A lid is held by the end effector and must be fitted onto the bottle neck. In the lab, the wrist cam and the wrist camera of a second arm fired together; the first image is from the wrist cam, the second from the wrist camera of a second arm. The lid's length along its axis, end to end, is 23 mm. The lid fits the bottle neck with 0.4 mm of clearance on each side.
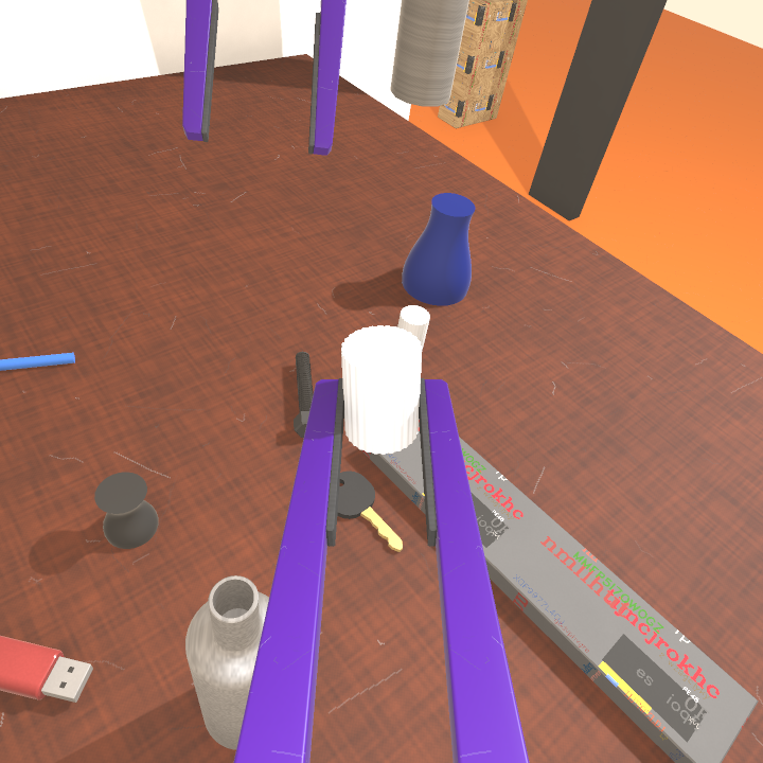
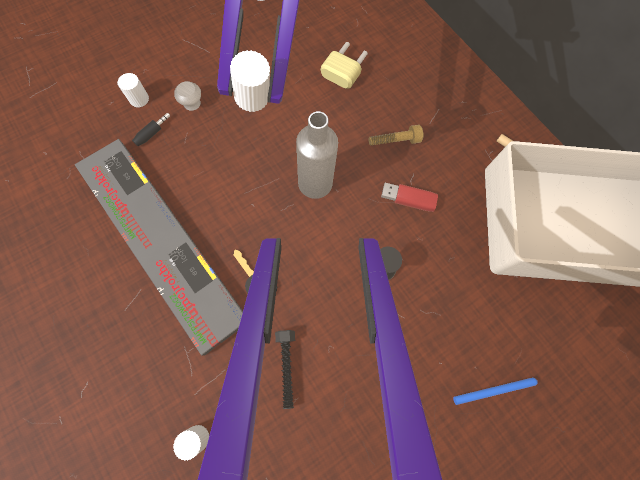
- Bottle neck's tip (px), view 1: [233, 598]
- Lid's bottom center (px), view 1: [381, 428]
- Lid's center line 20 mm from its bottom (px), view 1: [381, 359]
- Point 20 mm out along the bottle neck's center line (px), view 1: [229, 561]
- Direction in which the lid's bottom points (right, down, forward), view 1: [0.00, 0.78, 0.62]
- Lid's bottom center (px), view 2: [251, 95]
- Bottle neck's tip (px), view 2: [318, 119]
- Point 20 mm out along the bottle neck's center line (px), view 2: [319, 99]
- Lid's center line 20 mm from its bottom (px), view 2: [250, 72]
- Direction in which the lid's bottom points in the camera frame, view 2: [-0.15, 0.15, 0.98]
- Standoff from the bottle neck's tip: 47.5 mm
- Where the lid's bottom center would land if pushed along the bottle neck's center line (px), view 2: [261, 146]
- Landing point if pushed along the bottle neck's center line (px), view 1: [361, 531]

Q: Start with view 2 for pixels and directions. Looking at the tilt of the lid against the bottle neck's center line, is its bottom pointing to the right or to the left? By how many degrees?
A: Left, 5.8°

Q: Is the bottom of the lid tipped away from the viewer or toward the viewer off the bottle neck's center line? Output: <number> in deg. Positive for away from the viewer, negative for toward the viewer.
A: 9.1

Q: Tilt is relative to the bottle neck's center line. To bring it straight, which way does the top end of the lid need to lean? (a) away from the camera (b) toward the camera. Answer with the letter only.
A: a

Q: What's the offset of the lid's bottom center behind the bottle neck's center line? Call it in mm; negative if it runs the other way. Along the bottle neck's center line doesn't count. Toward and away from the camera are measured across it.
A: -16.6

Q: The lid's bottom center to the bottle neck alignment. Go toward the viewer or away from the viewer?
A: Away

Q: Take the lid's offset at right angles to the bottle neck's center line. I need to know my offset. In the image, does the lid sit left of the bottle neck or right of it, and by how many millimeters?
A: Left of it, 35.9 mm

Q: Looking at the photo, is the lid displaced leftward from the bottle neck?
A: Yes

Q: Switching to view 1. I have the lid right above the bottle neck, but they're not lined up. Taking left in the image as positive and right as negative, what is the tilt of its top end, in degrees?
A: 6.9°

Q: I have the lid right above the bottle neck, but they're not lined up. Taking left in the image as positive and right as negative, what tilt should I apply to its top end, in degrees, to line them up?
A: -6.9°
